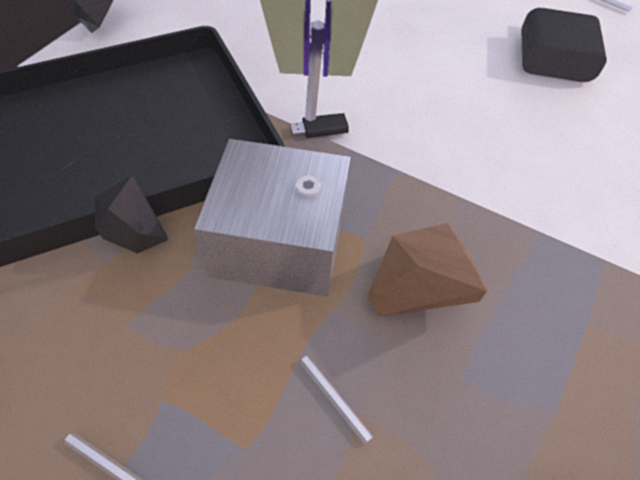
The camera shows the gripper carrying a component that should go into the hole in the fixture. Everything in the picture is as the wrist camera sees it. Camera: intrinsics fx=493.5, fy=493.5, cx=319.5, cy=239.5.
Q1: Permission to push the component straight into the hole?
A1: No. Tilt the component's top 2° left and 8° away from the camera, pivoting on its lower end. Roll it 9° clockwise, as seen from its top. Move the component 4.2 mm towards the camera. Then slide it straight in.
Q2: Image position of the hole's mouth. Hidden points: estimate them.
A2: (308, 184)
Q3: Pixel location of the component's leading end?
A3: (310, 116)
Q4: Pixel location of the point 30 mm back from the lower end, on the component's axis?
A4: (316, 49)
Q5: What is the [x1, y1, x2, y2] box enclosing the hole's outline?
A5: [302, 179, 314, 189]
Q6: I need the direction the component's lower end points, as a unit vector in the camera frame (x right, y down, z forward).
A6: [-0.08, 0.44, 0.89]
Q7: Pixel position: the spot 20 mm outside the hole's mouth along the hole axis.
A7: (309, 148)
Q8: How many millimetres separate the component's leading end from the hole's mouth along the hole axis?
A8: 31.3 mm
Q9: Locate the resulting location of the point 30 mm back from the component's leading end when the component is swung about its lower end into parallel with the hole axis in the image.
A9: (312, 40)
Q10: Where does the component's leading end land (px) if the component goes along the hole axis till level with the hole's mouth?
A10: (308, 176)
